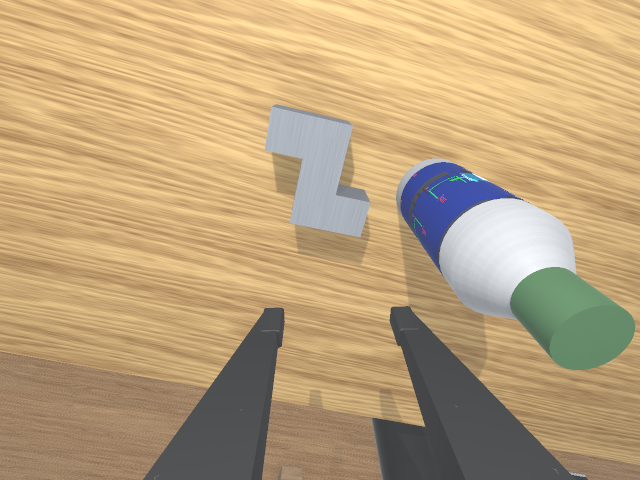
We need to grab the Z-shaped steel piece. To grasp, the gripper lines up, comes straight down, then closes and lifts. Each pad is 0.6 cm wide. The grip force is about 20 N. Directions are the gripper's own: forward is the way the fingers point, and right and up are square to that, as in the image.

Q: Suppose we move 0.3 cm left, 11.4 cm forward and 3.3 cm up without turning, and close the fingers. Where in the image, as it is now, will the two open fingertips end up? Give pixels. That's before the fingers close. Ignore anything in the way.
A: (291, 181) and (358, 181)

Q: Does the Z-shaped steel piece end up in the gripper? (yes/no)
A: yes

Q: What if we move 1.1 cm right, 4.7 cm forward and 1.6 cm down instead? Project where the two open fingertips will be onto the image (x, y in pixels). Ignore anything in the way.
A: (310, 288) and (390, 287)

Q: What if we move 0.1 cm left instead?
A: (282, 315) and (387, 314)

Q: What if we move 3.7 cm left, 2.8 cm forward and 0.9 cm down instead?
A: (221, 297) and (311, 296)

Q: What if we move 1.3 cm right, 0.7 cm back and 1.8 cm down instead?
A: (313, 355) and (418, 354)
